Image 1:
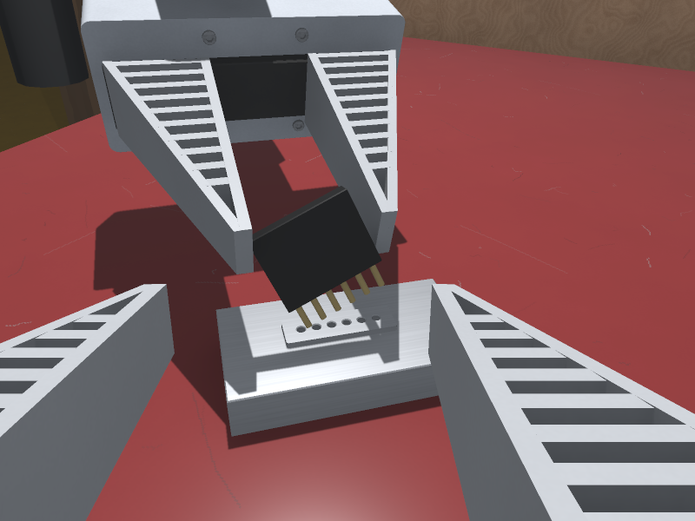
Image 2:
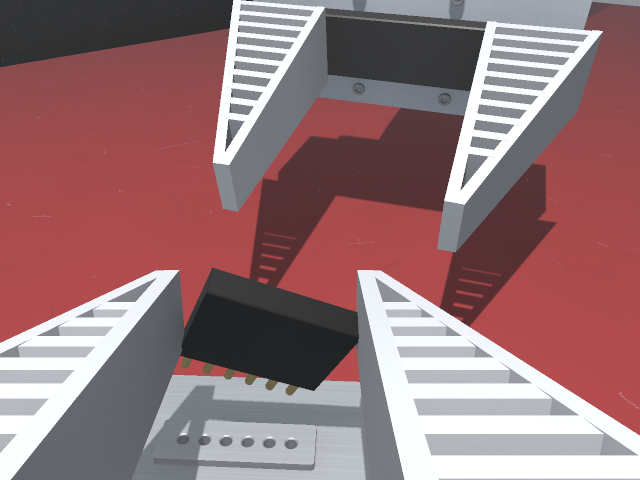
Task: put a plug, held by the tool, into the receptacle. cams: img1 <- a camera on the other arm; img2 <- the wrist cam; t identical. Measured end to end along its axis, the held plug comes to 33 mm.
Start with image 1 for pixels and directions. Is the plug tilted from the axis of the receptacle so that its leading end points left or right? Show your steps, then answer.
Leading end at [345, 305]
30 mm back along its center line: [300, 221]
If it were straight, that would be at [348, 219]
The difference has a component of 48.9 px left
At about 3.58 px/mm, that's 48.9 / 3.58 = 13.7 mm
Its upper end leans asin(13.7 / 30) = 27° that way, so its leading end points right
=> right
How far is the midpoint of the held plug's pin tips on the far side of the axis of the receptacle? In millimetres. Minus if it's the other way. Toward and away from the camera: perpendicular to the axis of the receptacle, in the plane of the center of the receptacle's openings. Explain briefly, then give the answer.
Image 1: leading end at [345, 305], receptacle at [339, 323]
Image 2: leading end at [238, 378], receptacle at [236, 441]
Let g be the gap along the axis, d the offset away from image 1's camera, and s the offset to the right in image 1
s ≈ 1.9 mm
In image 1 it looks 5.4 mm out along the axis: 0.76 g + 0.65 d = 5.4
In image 2 it looks 13.6 mm out along the axis: 0.65 g - 0.66 d + 0.38 s = 13.6
Solving: g = 12.9 mm, d = -6.8 mm
=> -6.8
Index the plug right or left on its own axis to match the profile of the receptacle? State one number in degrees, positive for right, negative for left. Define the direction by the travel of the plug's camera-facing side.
-3
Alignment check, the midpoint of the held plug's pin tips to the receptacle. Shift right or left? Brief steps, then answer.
Leading end at [345, 305], receptacle at [339, 323]
Gap along the axis ≈ 12.9 mm
Pushed straight in, it lands at [344, 337]
Its miss has a component of 5.9 px right
Scale that way ≈ 3.09 px/mm
Offset = 5.9 / 3.09 = 1.9 mm
=> left
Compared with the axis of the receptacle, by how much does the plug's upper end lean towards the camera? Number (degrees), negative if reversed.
-9
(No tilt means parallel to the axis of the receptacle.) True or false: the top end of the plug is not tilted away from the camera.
False
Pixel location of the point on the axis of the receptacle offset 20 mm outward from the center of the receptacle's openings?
[340, 273]
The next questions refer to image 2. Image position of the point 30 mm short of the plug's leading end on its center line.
[283, 310]
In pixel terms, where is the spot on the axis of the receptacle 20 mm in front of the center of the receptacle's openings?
[230, 377]
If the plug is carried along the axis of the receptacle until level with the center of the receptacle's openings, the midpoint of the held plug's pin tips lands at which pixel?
[241, 417]
